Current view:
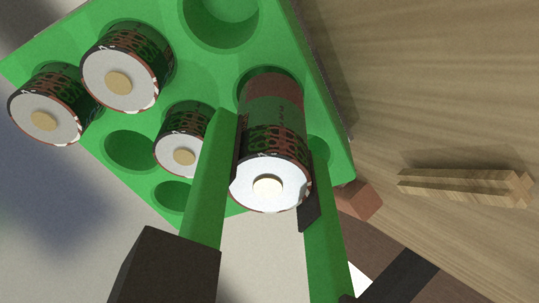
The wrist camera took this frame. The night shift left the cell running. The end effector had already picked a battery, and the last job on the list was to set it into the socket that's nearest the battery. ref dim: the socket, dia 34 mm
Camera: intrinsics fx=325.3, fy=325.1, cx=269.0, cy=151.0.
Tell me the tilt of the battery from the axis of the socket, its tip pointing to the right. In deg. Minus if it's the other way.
0
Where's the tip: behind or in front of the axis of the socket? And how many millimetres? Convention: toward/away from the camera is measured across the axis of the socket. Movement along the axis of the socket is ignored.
1 mm behind
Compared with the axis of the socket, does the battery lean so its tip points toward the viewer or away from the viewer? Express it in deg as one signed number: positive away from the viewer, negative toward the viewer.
1
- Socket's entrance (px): [268, 97]
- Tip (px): [271, 101]
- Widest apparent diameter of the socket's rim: 65 px
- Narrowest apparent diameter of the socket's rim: 55 px
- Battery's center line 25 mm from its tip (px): [270, 129]
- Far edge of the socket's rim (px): [266, 123]
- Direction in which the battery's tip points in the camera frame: [0.03, -0.65, 0.76]
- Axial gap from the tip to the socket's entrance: 2 mm
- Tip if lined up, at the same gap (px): [268, 99]
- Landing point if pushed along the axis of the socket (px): [271, 98]
